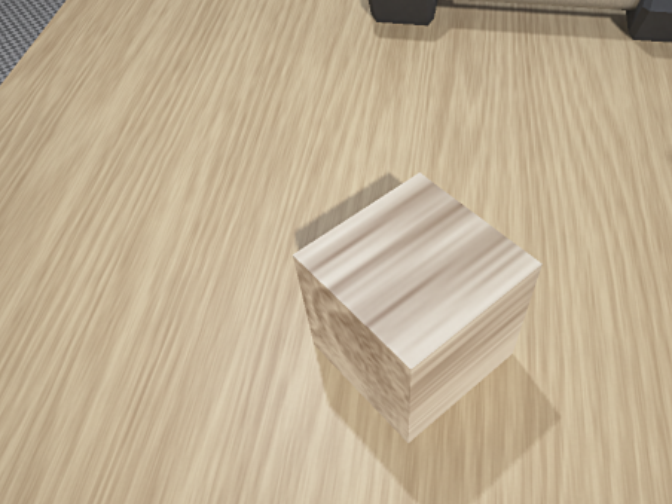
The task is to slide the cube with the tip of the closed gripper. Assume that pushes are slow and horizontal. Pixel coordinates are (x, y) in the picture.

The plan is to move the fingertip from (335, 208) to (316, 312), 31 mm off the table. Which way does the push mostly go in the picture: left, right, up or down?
down

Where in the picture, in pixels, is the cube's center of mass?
(413, 309)

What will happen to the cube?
It slides, and turns counterclockwise by about 30° (seen from above).
